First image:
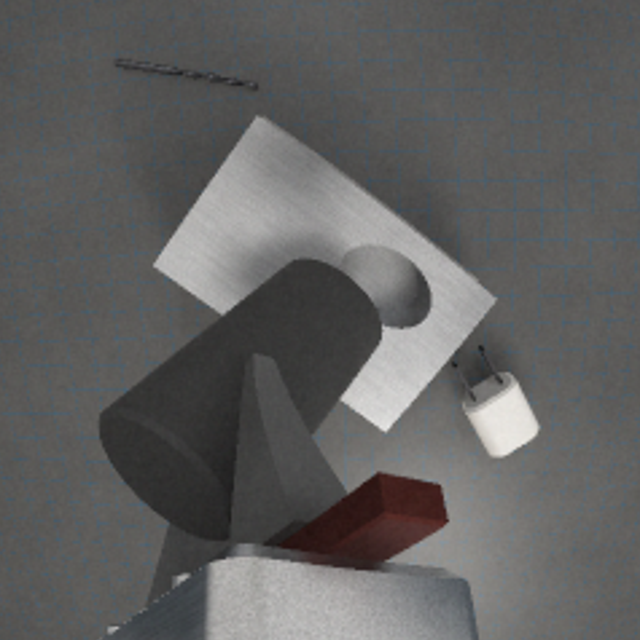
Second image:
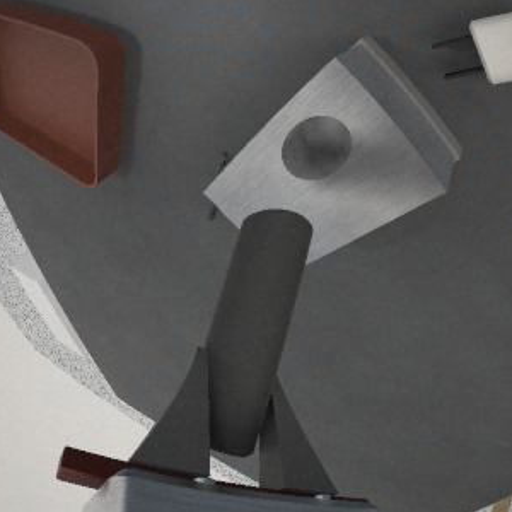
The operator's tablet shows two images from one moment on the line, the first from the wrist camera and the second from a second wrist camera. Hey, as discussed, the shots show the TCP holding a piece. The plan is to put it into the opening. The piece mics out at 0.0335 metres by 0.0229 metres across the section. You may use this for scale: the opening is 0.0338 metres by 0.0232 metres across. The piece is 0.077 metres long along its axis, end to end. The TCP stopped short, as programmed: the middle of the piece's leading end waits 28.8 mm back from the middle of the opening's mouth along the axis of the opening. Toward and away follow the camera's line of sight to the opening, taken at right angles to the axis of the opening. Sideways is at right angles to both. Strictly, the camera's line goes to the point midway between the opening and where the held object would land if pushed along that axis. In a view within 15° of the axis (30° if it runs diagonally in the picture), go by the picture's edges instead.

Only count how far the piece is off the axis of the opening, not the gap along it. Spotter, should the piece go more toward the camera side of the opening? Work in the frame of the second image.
Yes
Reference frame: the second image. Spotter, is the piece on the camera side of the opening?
No
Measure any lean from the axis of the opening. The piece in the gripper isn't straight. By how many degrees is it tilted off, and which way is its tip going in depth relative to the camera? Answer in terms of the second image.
16.8°, tip toward the camera
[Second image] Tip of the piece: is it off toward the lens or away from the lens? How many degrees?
Toward the lens, 16.8°
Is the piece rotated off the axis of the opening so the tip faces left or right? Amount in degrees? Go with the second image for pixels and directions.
22.7° left
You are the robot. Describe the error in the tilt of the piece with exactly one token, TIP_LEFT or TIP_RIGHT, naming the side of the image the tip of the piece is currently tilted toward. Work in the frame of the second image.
TIP_LEFT
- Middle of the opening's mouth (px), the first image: (386, 287)
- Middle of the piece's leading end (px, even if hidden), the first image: (332, 305)
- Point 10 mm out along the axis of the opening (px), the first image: (390, 293)
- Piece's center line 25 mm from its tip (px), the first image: (291, 348)
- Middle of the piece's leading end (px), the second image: (276, 226)
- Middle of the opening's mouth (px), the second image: (315, 149)
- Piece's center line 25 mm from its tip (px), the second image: (258, 291)
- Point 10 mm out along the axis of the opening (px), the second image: (304, 160)
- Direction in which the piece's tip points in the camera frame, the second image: [0.28, -0.95, 0.16]
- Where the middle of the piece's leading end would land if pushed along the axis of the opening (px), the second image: (308, 188)
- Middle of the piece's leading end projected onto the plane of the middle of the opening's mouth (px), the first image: (328, 284)
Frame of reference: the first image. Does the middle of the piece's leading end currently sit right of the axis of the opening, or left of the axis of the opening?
Left
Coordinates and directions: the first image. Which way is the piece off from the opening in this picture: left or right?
left
